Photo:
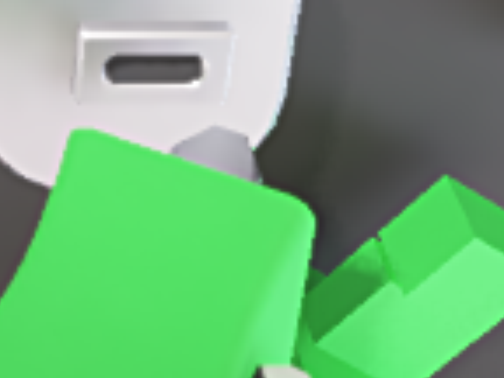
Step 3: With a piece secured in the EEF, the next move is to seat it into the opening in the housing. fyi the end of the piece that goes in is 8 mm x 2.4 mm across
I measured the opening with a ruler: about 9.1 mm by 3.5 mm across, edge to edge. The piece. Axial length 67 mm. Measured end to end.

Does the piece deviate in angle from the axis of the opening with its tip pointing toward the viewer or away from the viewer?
away

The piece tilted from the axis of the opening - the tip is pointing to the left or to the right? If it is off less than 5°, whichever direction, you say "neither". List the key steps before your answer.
Tip at [229, 133]
20 mm back along its center line: [162, 288]
If it were straight, that would be at [289, 317]
The difference has a component of 113.2 px to the left
At about 12.94 px/mm, that's 113.2 / 12.94 = 8.7 mm
Its tail end leans asin(8.7 / 20) = 26° that way, so its tip points to the right
Final answer: right

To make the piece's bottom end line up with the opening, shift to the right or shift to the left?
left

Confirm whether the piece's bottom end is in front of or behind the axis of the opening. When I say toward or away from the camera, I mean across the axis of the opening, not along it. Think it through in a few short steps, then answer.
Tip at [229, 133], opening at [154, 70]
Gap along the axis ≈ 3.4 mm
Pushed straight in, it lands at [220, 107]
Its miss has a component of 51.3 px away from the viewer
Scale that way ≈ 8.55 px/mm
Offset = 51.3 / 8.55 = 6.0 mm
Final answer: behind

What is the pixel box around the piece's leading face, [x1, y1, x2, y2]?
[211, 125, 247, 142]

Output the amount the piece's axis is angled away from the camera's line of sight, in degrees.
41°

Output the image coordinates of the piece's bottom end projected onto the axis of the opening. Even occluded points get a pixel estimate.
[162, 97]
